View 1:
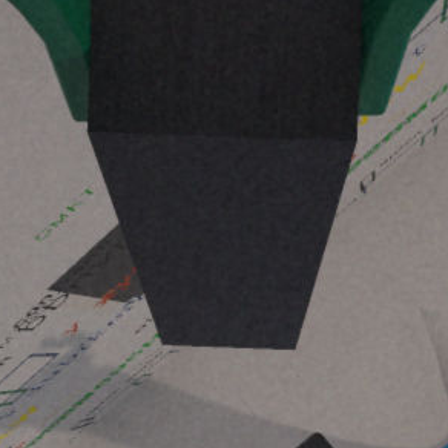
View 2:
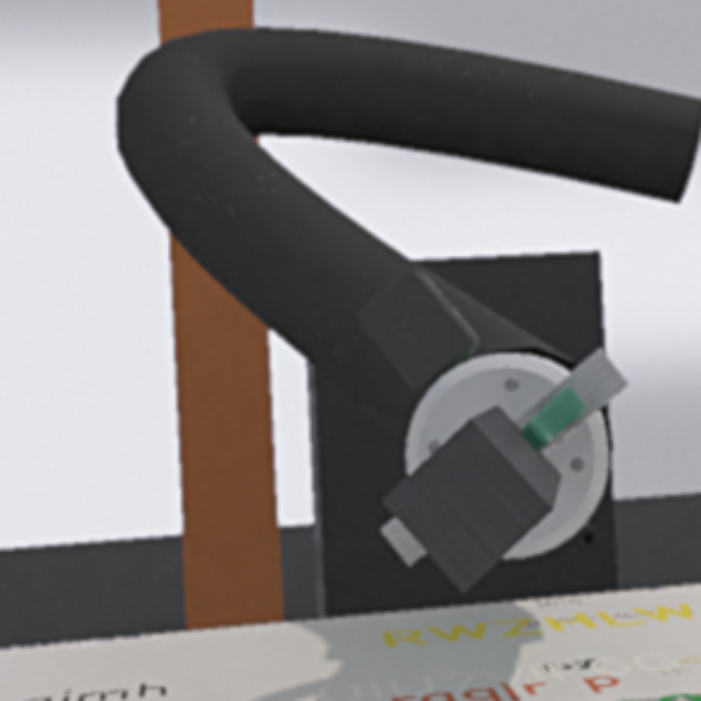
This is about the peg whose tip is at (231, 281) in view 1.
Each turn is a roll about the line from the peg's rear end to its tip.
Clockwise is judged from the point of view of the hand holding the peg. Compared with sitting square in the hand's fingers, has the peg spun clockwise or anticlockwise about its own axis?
clockwise
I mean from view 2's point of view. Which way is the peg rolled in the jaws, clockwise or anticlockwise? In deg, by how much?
3.3° anticlockwise
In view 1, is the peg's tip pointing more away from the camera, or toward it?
away
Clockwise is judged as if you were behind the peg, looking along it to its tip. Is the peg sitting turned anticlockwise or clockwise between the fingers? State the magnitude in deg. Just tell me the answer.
3.3° clockwise
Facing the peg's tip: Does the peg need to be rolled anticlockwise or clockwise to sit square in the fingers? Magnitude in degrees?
3.3° clockwise
